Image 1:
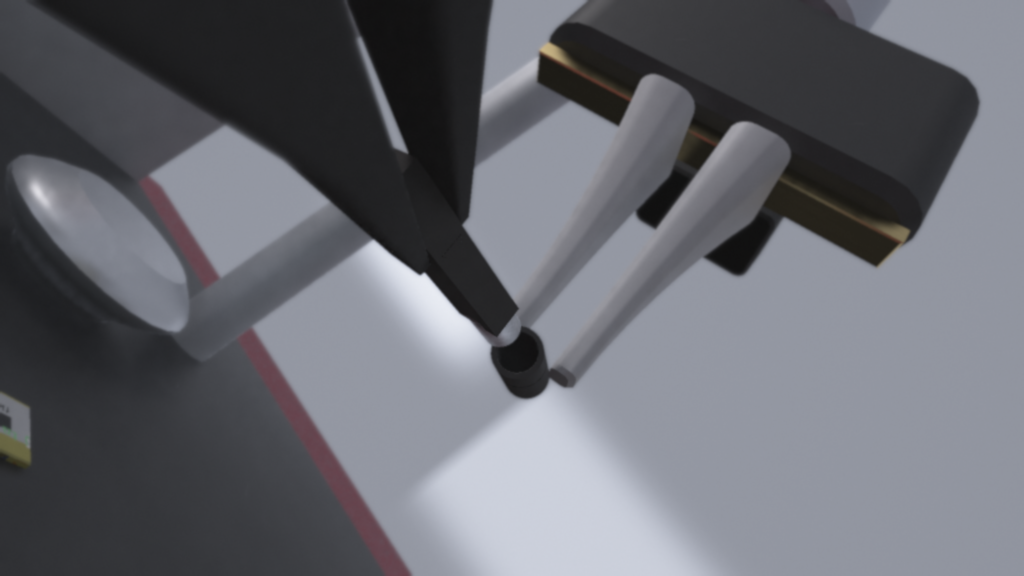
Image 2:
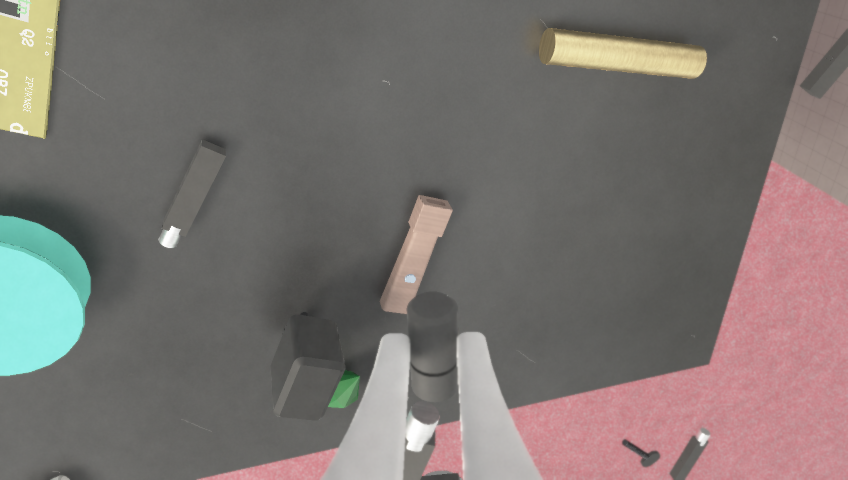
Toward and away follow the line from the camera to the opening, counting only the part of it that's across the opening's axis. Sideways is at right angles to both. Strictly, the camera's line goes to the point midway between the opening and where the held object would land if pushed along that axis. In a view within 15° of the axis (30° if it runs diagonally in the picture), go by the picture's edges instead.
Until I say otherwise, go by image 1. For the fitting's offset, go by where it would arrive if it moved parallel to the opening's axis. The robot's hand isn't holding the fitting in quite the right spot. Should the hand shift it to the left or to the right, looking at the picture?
It should shift it to the right.
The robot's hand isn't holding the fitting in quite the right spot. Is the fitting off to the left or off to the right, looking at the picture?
It's off to the left.
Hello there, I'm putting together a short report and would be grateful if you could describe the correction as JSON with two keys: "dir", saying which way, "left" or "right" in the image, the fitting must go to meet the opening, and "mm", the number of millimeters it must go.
{"dir": "right", "mm": 1.1}
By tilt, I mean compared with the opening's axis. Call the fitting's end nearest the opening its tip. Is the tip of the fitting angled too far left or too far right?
Too far right
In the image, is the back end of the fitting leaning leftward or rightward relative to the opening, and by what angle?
Leftward, 9°
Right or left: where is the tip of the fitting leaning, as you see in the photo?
right
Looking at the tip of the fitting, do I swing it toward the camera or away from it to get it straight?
Away
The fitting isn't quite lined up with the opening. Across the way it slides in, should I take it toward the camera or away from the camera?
toward
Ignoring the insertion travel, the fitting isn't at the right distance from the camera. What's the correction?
Bring it closer to the camera.
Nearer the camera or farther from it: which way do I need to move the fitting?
Nearer the camera.
